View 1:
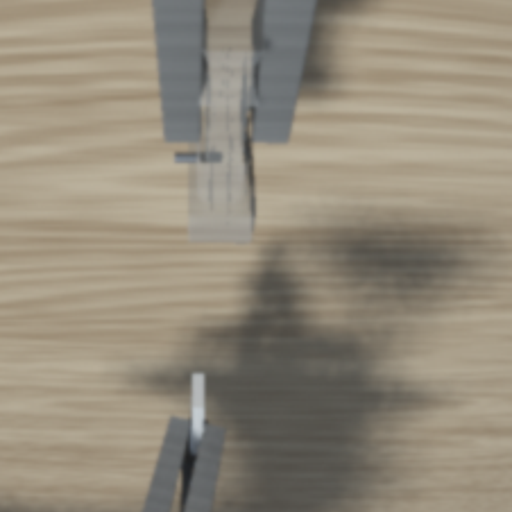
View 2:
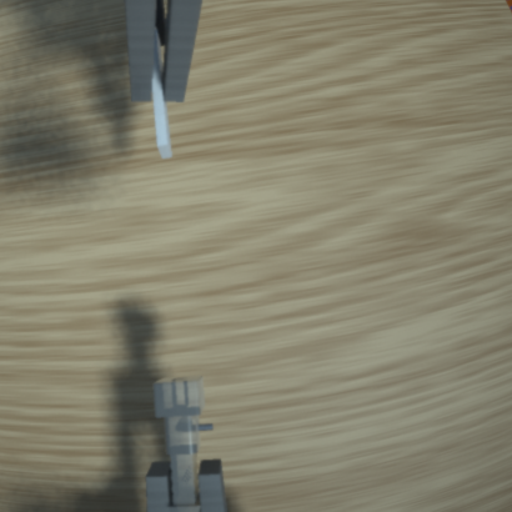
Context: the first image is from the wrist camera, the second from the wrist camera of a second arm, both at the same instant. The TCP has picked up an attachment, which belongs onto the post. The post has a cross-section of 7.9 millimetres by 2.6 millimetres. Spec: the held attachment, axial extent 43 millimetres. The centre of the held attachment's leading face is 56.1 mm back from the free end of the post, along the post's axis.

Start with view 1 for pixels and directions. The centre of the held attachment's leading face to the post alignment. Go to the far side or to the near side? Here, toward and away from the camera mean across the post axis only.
Near side
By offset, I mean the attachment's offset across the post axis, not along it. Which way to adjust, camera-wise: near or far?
Near.
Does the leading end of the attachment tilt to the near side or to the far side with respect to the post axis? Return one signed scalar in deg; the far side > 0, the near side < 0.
0
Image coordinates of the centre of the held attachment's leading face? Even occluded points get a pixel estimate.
[219, 203]
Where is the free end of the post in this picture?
[198, 390]
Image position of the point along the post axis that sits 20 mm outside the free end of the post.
[200, 355]
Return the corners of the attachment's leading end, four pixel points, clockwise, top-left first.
[187, 165], [248, 165], [252, 244], [187, 243]
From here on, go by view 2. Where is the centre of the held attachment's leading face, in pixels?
[179, 379]
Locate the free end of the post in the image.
[164, 151]
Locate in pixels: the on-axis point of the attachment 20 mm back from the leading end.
[184, 454]
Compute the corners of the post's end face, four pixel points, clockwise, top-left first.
[157, 146], [167, 144], [172, 157], [162, 158]
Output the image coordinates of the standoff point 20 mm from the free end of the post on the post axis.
[171, 228]
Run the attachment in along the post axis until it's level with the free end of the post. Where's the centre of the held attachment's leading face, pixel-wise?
[163, 171]
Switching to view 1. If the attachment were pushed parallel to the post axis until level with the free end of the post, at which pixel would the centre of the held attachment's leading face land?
[208, 338]
